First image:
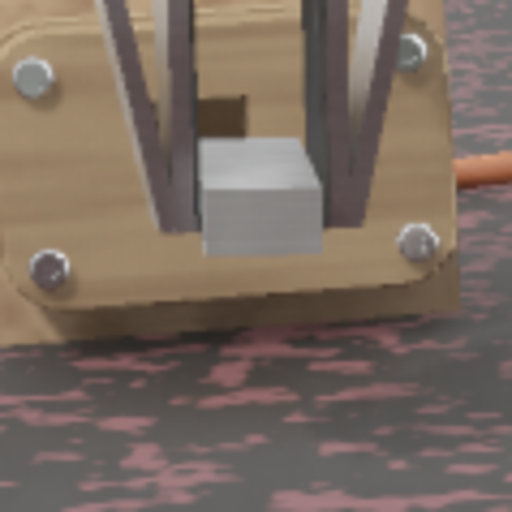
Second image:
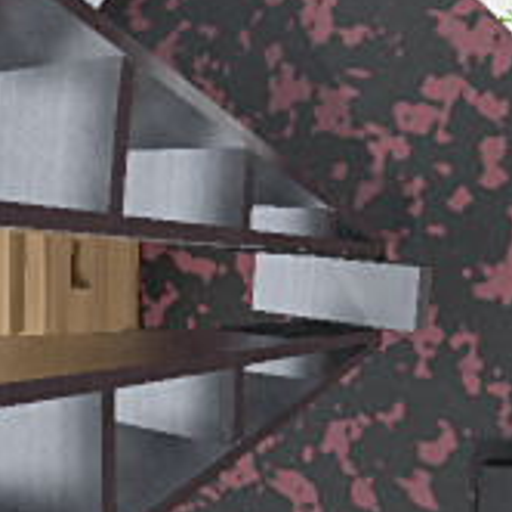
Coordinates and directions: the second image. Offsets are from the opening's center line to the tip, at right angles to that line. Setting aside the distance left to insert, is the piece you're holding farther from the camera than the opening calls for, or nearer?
Nearer

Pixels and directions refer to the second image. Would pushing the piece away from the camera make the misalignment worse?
No

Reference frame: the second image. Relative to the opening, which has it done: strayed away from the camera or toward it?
toward

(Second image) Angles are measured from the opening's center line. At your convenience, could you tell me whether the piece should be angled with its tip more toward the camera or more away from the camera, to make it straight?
Away

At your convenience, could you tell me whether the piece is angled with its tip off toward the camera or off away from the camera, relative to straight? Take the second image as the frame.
Toward

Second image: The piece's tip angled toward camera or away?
toward

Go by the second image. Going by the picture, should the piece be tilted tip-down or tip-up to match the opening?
tip-down
